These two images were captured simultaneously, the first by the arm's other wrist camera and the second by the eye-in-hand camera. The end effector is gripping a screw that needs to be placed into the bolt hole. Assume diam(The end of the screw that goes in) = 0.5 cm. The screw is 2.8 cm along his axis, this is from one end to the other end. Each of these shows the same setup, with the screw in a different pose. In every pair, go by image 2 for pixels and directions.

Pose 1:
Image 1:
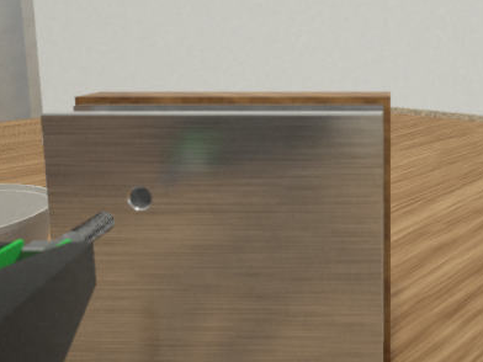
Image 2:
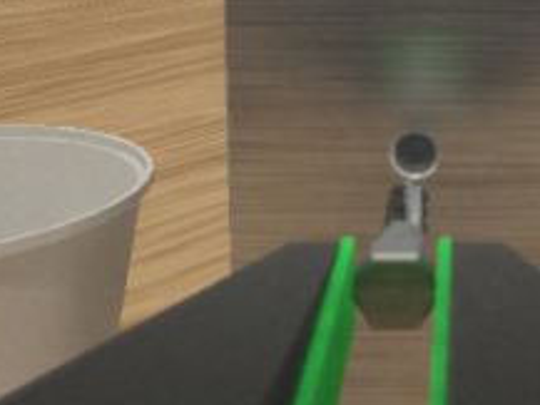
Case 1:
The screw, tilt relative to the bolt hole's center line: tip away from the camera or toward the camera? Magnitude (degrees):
0 deg

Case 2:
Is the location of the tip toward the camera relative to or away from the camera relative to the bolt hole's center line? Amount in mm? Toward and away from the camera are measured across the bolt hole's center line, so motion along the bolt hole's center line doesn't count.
0 mm

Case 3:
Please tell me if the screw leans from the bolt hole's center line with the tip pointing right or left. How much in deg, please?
0 deg
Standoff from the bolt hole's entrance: 19 mm

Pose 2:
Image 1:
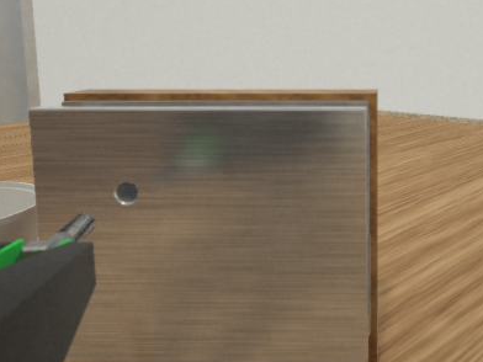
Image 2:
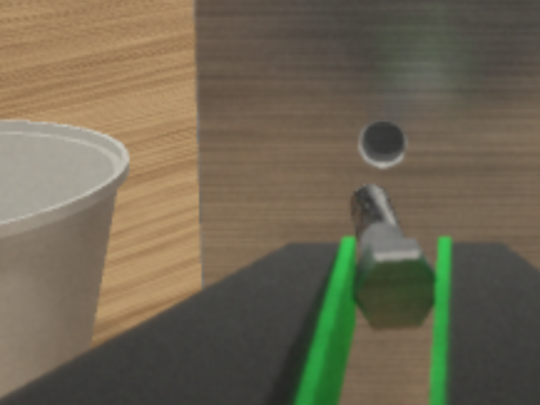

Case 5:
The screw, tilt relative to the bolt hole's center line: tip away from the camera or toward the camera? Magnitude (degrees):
Away, 3 deg

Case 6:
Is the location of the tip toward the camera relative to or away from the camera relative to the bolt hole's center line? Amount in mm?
Away, 1 mm

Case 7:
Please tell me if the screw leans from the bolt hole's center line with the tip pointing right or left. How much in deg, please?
Left, 10 deg
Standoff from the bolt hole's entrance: 22 mm

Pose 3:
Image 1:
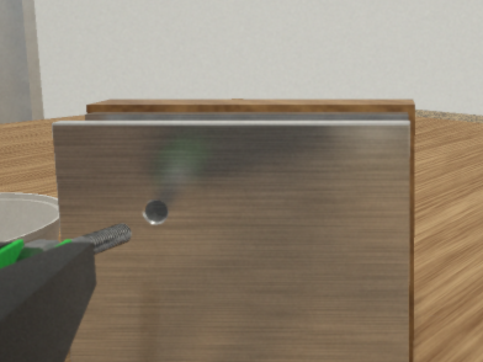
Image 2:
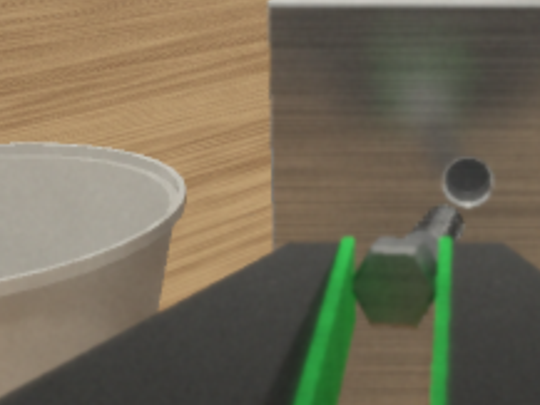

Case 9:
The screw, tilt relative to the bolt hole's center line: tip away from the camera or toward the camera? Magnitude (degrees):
Away, 7 deg

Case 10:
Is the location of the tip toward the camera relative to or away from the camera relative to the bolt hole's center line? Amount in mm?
Away, 1 mm

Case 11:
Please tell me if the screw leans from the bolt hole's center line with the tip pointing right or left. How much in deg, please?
Right, 9 deg
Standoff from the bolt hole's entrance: 13 mm

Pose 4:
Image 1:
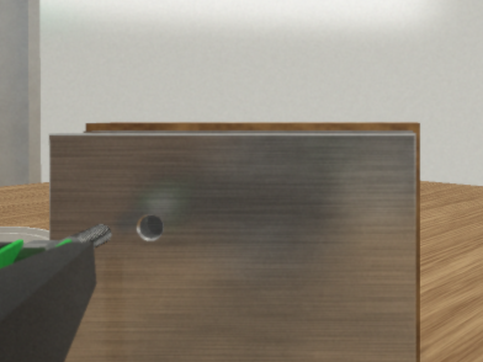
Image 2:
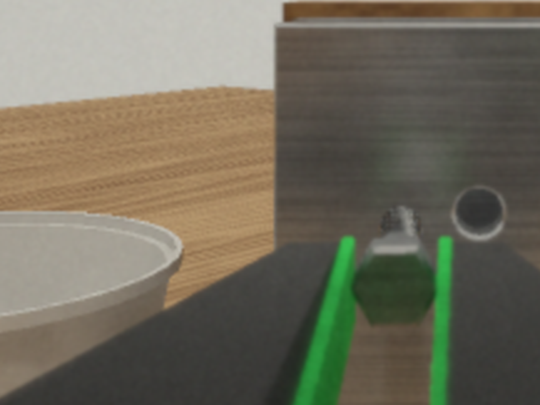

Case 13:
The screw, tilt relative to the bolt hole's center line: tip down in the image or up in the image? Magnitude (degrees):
0 deg

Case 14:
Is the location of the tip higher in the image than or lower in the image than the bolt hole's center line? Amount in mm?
0 mm

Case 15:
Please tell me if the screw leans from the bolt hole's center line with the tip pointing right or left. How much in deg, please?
Left, 2 deg
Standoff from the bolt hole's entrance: 6 mm

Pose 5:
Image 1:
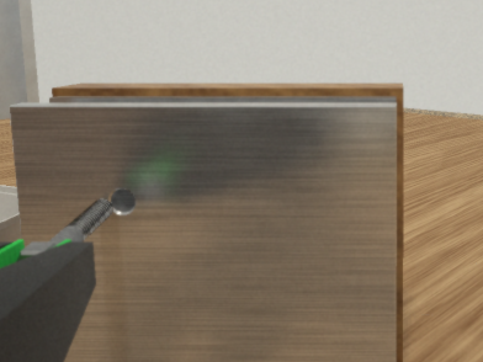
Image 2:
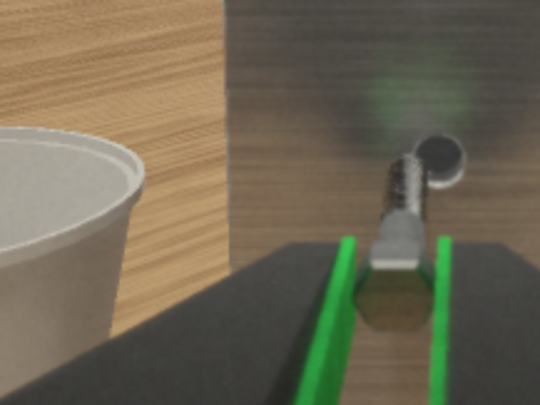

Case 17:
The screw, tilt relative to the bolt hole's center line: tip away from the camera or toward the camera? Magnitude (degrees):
Toward, 8 deg

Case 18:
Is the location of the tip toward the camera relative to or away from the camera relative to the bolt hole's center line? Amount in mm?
Away, 1 mm
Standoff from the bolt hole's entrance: 2 mm

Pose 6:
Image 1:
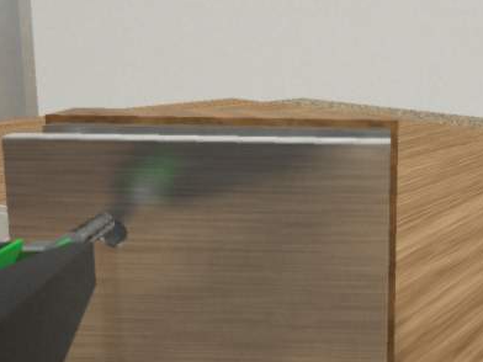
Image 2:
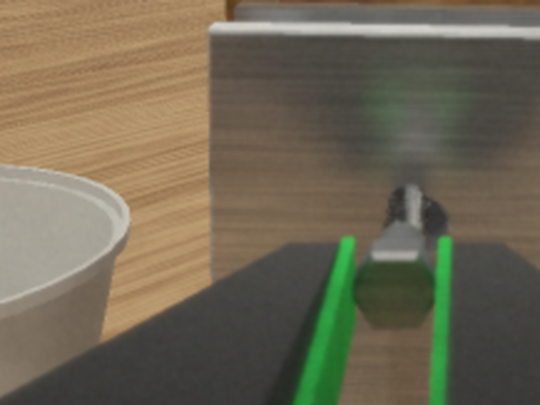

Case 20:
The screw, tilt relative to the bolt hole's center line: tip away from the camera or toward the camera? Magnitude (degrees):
Away, 1 deg

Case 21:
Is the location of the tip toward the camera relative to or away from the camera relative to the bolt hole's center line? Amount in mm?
Toward, 3 mm

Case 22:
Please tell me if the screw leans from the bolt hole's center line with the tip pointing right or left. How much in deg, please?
0 deg
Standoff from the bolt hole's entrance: 0 mm
